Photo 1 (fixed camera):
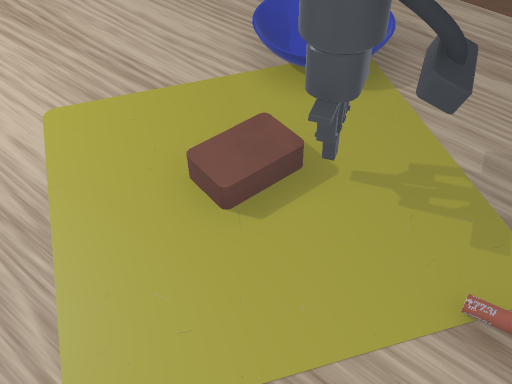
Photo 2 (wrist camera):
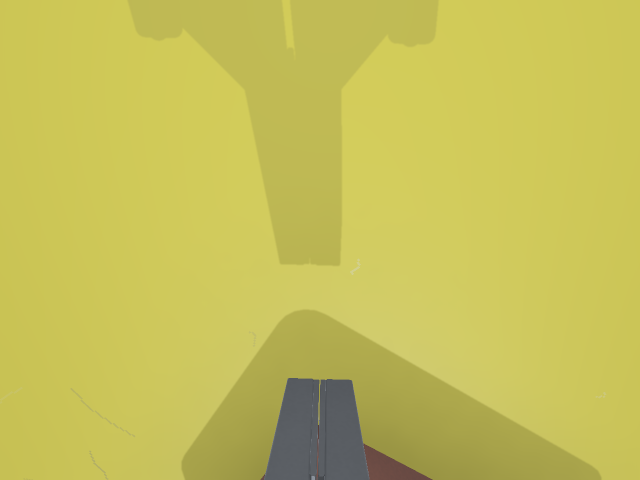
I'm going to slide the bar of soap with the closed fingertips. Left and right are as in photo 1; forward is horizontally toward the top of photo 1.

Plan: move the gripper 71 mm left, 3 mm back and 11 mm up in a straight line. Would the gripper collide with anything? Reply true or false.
true
